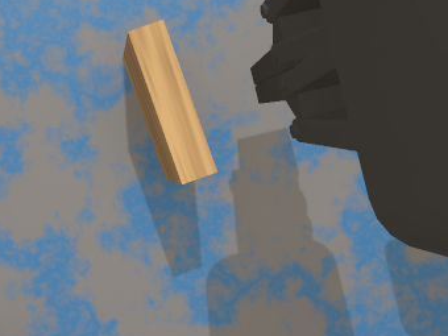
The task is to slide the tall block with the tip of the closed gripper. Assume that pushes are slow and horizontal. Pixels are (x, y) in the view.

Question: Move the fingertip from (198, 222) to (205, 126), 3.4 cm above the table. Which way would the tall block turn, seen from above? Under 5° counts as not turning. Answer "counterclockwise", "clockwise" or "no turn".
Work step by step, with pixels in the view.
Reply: In the view, it goes mostly up.
The center of mass is at (164, 108).
The push's line passes right of the center of mass.
Pushing up, right of the center of mass, turns it counterclockwise.
Answer: counterclockwise
